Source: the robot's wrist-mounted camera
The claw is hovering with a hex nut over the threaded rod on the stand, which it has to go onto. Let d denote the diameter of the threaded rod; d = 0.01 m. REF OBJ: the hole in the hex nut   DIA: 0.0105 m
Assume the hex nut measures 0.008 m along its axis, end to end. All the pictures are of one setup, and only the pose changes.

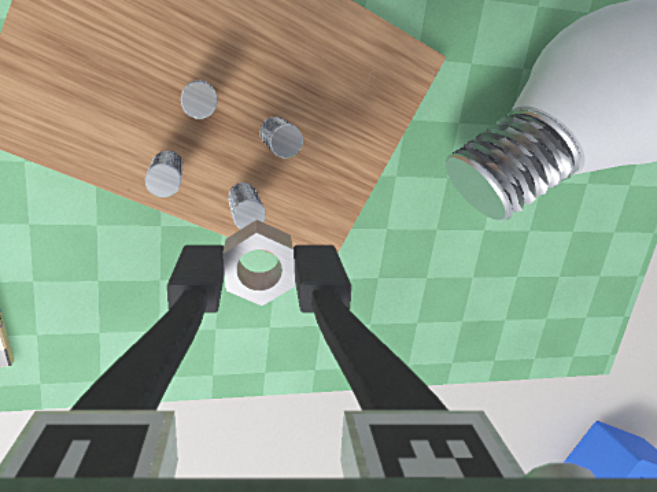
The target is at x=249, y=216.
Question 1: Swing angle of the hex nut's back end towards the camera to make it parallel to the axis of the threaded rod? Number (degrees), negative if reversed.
-3
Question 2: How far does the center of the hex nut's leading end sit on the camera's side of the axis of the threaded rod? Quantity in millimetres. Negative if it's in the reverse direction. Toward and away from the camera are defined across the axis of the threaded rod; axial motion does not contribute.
-3
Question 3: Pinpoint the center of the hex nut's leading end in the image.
x=259, y=253
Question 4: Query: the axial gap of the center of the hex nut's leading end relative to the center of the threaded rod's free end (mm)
18 mm

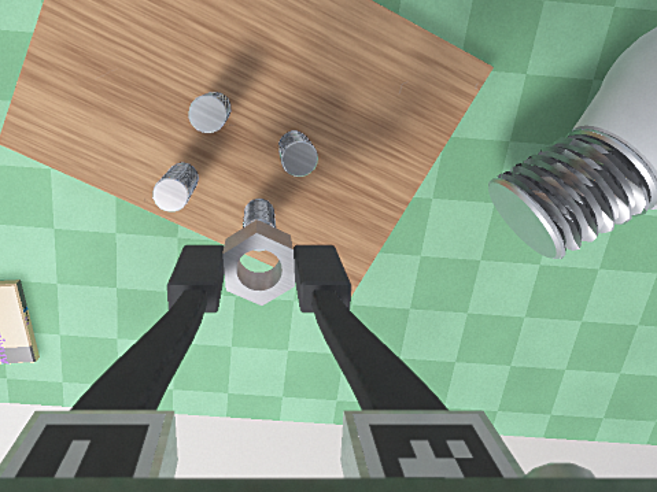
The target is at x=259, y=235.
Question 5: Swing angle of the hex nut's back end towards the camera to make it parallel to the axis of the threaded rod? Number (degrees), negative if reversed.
0
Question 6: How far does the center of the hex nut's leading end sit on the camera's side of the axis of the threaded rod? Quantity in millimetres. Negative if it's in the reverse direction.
0
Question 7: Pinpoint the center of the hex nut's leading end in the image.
x=259, y=253
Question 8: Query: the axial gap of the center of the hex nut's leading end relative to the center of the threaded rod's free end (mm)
11 mm

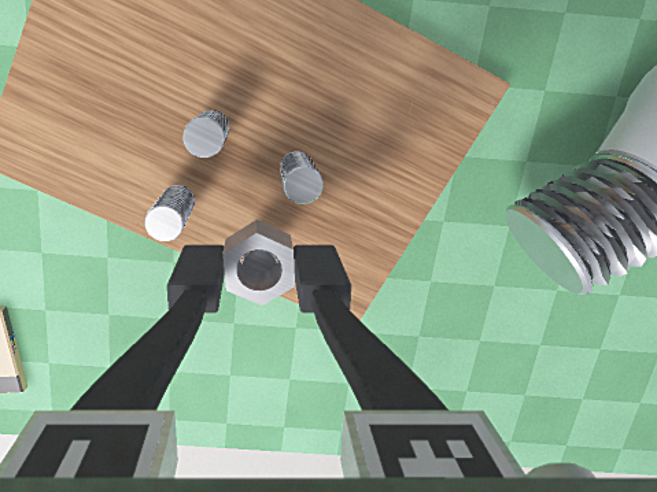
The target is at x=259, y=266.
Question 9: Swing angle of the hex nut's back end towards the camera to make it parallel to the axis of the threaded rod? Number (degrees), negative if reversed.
0
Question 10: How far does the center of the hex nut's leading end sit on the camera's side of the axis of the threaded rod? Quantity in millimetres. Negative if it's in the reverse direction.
5
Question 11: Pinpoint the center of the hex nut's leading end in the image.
x=259, y=253
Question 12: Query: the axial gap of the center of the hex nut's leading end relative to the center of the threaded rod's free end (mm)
2 mm

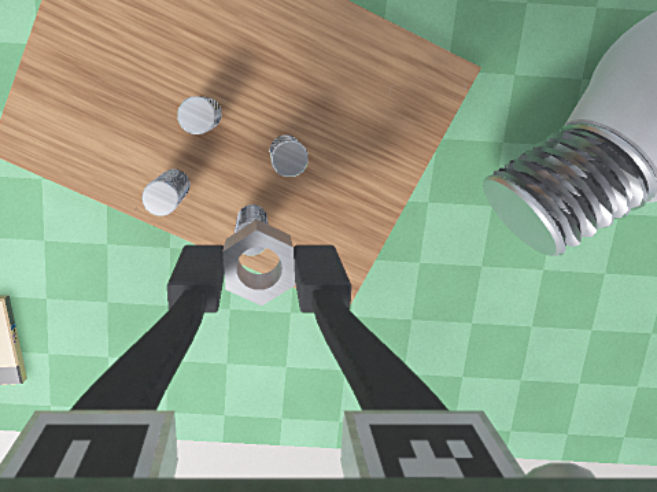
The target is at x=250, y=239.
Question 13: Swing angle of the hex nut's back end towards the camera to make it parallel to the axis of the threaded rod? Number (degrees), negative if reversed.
0
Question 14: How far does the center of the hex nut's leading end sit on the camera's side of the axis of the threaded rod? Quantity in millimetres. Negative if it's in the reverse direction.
-1
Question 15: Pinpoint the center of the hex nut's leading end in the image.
x=259, y=254
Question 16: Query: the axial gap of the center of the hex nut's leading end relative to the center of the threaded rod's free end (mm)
8 mm

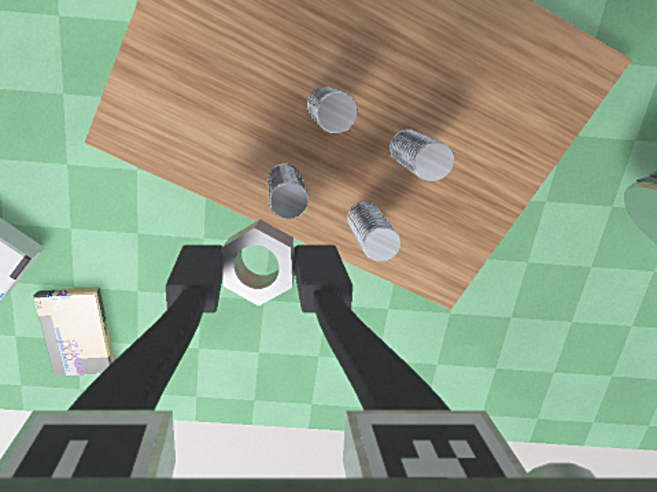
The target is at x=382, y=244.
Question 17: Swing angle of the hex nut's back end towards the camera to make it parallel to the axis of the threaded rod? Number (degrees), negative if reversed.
-11
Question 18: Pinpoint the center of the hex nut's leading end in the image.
x=262, y=254
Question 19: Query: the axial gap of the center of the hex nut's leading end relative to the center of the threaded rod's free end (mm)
2 mm
